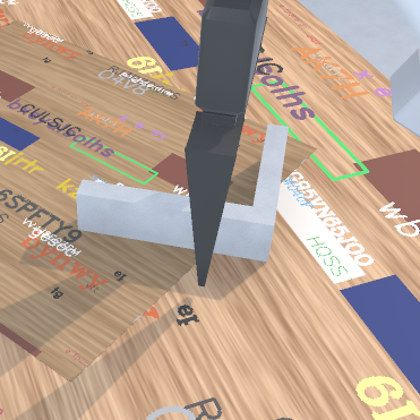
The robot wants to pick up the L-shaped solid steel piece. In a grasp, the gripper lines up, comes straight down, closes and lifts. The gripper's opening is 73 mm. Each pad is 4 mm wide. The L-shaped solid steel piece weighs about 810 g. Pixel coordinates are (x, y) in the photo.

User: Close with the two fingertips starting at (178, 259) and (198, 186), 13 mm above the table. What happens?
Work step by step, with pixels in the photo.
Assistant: Way in: clear.
The fingers overlap it by 18 mm from their tips.
Width at the pads: 14 mm
Once gripped, the pads press on it head-on.
Weight: about 810 g
Center of mass: (215, 203), 27 mm horizontally from the middle of where it's gripped
The pads can hold that.
Answer: It's held firmly, and lifts cleanly.
